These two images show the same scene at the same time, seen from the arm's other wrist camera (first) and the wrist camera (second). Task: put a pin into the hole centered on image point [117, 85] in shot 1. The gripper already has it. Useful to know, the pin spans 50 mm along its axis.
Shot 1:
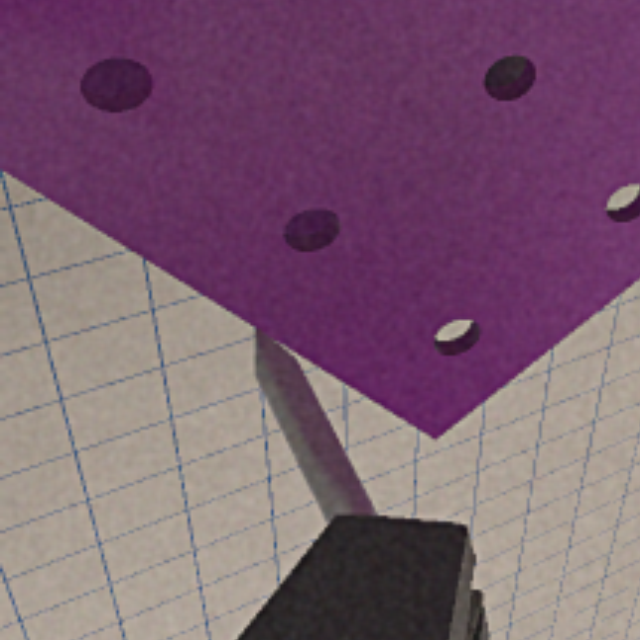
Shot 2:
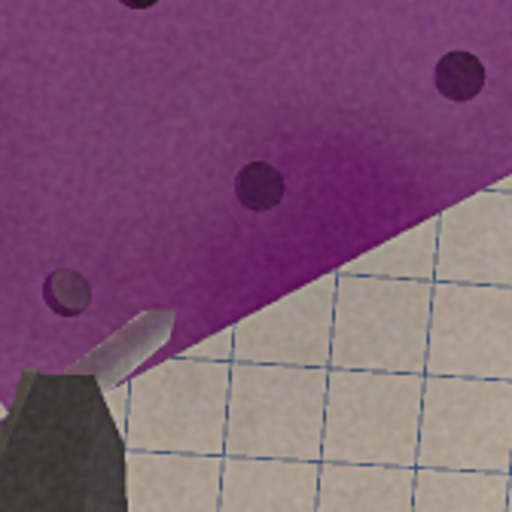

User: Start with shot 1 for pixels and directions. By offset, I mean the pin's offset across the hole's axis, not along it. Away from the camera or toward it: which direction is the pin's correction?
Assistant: Toward the camera.
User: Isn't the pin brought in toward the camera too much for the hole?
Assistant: No
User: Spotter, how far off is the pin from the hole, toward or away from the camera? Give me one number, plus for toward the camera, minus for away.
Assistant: -17.9 mm
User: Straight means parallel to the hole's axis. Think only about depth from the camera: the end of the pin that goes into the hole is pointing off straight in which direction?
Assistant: Away from the camera
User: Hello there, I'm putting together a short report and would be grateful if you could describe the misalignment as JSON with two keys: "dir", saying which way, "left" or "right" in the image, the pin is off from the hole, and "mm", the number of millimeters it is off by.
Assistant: {"dir": "right", "mm": 2.1}
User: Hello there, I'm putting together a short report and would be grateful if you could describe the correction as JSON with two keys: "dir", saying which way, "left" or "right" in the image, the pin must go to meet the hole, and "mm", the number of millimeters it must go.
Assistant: {"dir": "left", "mm": 2.1}
